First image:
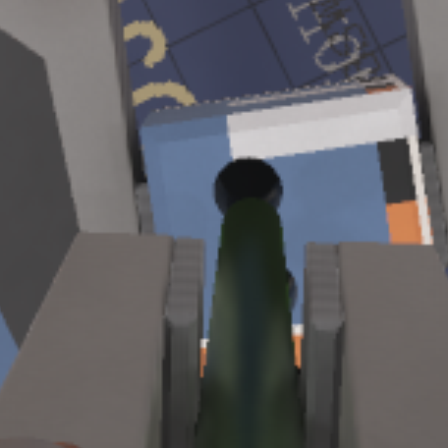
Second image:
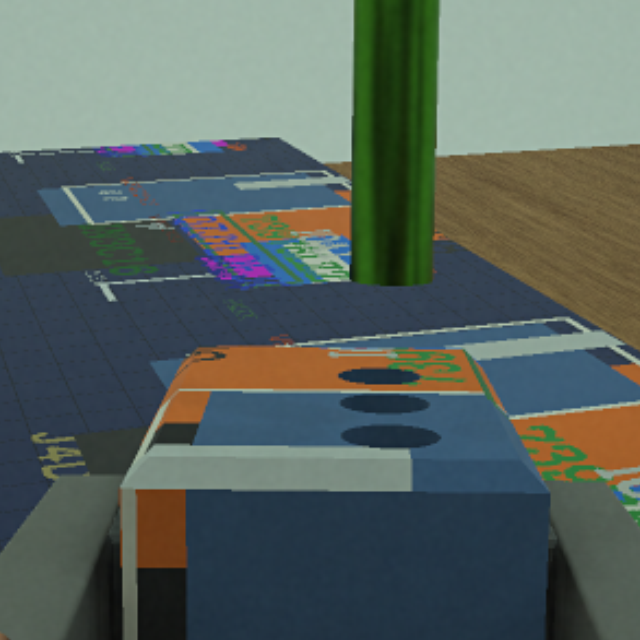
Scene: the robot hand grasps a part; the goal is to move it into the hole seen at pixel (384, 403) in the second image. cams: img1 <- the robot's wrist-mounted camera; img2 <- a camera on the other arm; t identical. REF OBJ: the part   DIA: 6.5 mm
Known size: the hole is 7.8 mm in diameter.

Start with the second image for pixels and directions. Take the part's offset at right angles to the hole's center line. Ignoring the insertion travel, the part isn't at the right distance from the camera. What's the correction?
Move it farther from the camera.
